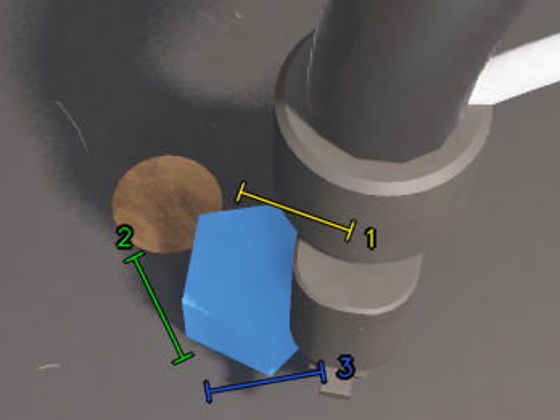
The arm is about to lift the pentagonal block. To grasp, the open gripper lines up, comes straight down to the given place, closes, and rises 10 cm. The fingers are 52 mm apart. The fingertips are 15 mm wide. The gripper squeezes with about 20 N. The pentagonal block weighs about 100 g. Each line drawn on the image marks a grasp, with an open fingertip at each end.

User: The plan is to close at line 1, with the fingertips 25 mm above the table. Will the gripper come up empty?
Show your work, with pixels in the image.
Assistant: Open fingertips: (240, 192) and (350, 230)
Way in: clear.
The fingers overlap it by 14 mm from their tips.
They meet a corner or a slope.
That's too steep for friction to hold.
Answer: Yes
